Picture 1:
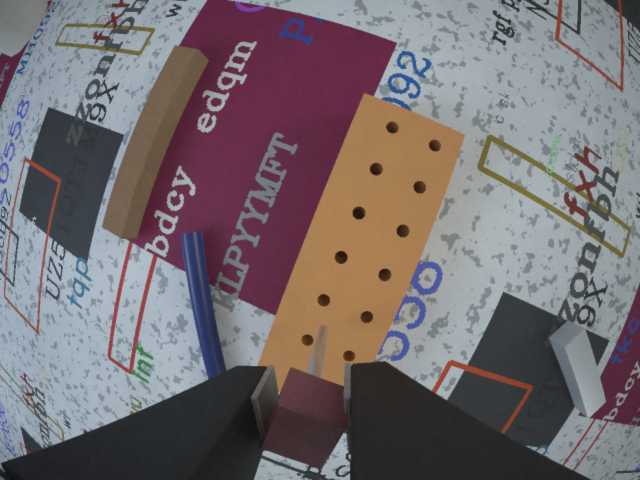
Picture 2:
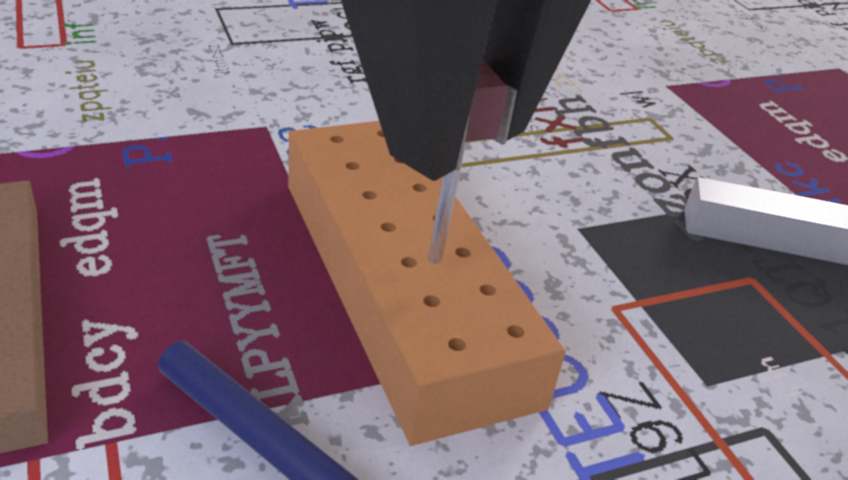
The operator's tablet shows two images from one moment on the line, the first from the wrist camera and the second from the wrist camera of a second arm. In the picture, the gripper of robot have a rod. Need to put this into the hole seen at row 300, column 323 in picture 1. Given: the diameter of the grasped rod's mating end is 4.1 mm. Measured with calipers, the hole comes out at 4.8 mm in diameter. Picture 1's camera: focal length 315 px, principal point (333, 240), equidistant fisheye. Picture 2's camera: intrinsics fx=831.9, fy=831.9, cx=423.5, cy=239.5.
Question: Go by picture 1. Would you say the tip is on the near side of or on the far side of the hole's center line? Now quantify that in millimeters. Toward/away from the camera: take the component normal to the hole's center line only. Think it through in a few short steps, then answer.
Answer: Picture 1: tip at (323, 330), hole at (323, 300)
Picture 2: tip at (434, 258), hole at (408, 262)
Let g be the gap along the axis, d the offset away from picture 1's camera, and s the offset to the right in picture 1
s ≈ 2.9 mm
In picture 1 it looks 10.1 mm out along the axis: 0.25 g + 0.97 d - 0.05 s = 10.1
In picture 2 it looks 1.8 mm out along the axis: 0.77 g - 0.54 d + 0.33 s = 1.8
Solving: g = 7.2 mm, d = 8.7 mm
Answer: 8.7 mm to the far side

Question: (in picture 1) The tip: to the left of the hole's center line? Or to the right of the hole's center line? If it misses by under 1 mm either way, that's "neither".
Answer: right

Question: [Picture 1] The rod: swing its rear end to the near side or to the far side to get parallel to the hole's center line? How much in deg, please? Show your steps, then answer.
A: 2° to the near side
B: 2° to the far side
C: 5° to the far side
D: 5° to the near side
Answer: Tip at (323, 330)
50 mm back along its center line: (305, 416)
If it were straight, that would be at (303, 407)
The difference has a component of 8.1 px to the far side
At about 3.77 px/mm, that's 8.1 / 3.77 = 2.1 mm
Its rear end leans asin(2.1 / 50) = 2° that way, so its tip points to the near side
Answer: A

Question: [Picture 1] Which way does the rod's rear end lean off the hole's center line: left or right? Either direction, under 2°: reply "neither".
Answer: neither

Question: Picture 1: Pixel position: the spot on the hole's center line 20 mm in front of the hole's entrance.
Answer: (318, 315)

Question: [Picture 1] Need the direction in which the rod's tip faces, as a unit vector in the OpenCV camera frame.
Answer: [0.05, -0.10, 0.99]

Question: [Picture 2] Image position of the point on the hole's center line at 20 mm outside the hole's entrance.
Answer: (415, 206)

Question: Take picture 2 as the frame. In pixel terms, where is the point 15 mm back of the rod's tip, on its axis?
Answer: (443, 216)

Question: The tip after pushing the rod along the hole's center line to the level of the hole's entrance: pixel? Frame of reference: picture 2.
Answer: (432, 278)

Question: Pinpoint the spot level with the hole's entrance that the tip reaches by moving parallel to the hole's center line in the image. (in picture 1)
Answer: (325, 323)
